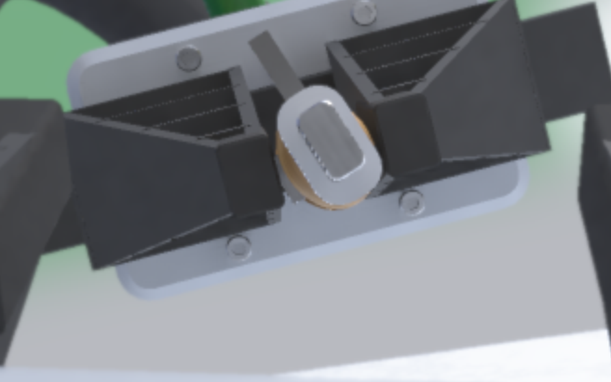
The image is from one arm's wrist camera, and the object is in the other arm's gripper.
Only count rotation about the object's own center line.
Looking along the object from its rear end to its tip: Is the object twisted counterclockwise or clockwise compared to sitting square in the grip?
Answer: clockwise
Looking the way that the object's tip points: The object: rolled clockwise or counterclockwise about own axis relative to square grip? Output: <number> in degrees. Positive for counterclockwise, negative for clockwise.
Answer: -17.8
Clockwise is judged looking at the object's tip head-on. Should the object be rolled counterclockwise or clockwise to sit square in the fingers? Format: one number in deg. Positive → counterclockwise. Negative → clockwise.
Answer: -17.8
